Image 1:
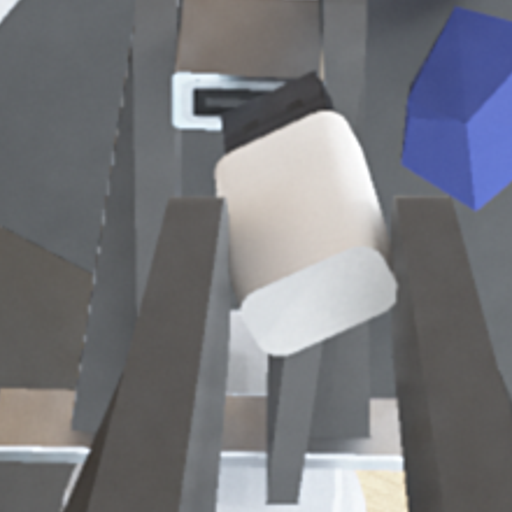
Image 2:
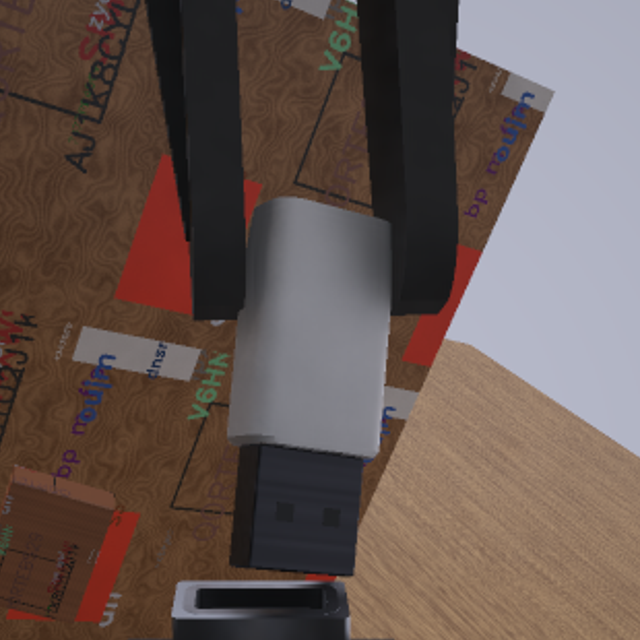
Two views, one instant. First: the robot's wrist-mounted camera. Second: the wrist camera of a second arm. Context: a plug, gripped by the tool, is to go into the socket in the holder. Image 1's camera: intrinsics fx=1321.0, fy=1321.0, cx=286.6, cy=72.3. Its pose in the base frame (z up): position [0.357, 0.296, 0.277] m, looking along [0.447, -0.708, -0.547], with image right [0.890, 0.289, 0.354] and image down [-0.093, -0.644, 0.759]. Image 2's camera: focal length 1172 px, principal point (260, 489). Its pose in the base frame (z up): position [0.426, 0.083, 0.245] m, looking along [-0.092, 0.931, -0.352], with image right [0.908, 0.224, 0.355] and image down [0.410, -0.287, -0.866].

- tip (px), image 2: (291, 572)
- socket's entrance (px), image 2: (260, 598)
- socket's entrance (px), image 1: (247, 103)
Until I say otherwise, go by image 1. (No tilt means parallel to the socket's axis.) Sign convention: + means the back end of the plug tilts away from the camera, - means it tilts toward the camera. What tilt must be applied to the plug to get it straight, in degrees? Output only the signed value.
+20.3
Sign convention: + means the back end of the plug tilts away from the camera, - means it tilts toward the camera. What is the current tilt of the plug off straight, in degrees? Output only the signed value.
-20.3
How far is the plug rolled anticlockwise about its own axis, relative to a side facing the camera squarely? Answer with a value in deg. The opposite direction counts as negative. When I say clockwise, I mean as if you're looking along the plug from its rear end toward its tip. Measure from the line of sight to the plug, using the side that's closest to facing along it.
14.1
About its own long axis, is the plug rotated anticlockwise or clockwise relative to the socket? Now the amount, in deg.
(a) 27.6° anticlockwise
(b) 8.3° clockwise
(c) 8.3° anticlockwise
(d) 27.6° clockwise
a
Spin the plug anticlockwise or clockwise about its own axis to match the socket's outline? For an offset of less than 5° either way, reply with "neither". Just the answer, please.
clockwise
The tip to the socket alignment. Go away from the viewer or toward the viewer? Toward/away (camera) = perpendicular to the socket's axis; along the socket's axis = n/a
away
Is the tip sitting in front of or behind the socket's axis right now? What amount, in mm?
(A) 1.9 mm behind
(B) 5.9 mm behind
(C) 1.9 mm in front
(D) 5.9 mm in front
C
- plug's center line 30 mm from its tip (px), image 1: (311, 264)
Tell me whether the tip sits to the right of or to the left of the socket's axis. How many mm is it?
right, 3.1 mm
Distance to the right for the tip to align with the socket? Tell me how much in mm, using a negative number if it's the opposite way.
-3.1
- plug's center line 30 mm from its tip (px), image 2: (318, 273)
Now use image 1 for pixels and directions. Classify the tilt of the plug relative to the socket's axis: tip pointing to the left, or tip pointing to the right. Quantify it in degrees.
left, 6.1°
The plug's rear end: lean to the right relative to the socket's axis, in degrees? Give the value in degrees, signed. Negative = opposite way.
6.1
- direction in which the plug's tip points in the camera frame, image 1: [-0.12, -0.46, 0.88]
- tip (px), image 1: (275, 106)
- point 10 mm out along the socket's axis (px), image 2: (260, 501)
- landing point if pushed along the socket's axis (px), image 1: (275, 93)
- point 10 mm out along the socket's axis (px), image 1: (246, 173)
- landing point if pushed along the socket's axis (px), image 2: (291, 591)
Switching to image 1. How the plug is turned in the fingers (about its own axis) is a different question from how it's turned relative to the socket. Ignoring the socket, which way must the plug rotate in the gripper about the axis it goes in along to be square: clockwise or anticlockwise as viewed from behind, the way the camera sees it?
clockwise
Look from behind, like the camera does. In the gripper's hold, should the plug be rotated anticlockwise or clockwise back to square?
It should be rotated clockwise by 24.3 degrees.
